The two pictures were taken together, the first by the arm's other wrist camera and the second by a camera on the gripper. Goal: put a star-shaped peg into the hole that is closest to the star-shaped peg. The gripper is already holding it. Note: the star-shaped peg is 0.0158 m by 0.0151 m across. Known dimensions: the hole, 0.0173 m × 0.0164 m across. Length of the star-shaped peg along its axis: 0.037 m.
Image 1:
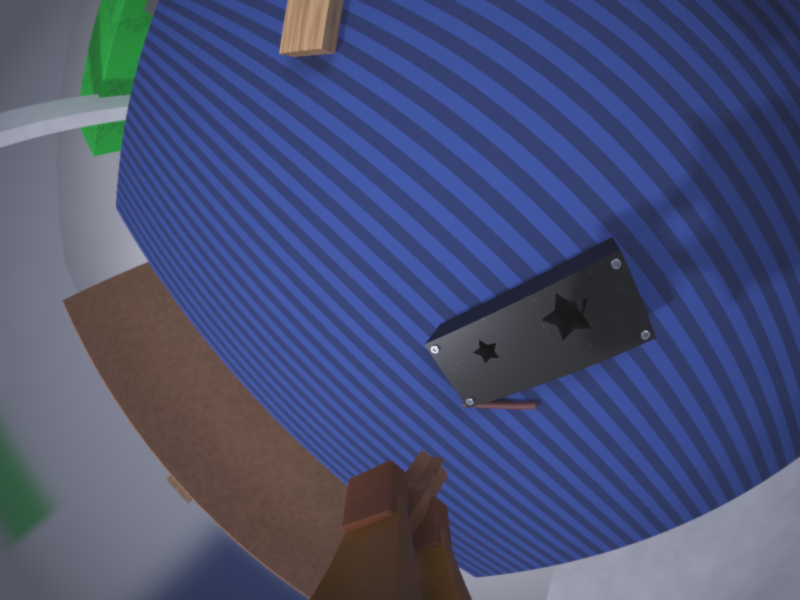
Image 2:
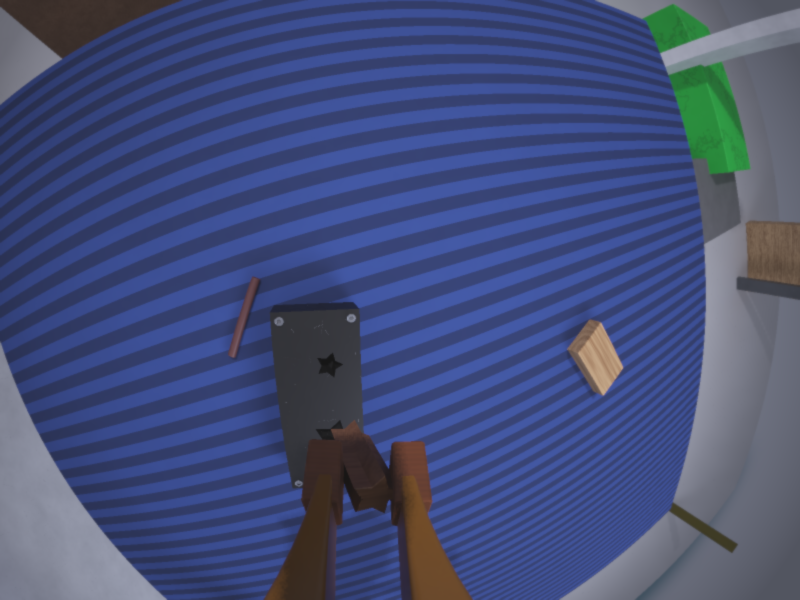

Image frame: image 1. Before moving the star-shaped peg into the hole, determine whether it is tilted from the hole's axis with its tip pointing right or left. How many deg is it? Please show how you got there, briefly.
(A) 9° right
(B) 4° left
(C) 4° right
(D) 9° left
Tip at (431, 463)
20 mm back along its center line: (409, 498)
If it were straight, that would be at (411, 501)
The difference has a component of 3.5 px left
At about 2.68 px/mm, that's 3.5 / 2.68 = 1.3 mm
Its tail end leans asin(1.3 / 20) = 4° that way, so its tip points right
=> C
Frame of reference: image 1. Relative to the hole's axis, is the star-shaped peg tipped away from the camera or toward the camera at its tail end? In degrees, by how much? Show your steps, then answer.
Tip at (431, 463)
20 mm back along its center line: (409, 498)
If it were straight, that would be at (411, 501)
The difference has a component of 1.4 px toward the camera
At about 1.24 px/mm, that's 1.4 / 1.24 = 1.1 mm
Its tail end leans asin(1.1 / 20) = 3° that way, so its tip points away from the camera
=> 3° toward
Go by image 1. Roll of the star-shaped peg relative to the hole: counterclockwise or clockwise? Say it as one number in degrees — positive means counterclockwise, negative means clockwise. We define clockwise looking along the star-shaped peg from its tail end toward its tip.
-2
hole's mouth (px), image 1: (486, 351)
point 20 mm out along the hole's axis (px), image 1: (478, 369)
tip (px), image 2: (348, 437)
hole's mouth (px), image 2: (329, 365)
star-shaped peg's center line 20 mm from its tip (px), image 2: (361, 466)
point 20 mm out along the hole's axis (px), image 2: (331, 376)
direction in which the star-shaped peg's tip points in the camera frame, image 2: [-0.35, -0.14, 0.93]
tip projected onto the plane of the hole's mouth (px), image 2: (329, 364)
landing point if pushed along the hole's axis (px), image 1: (485, 351)
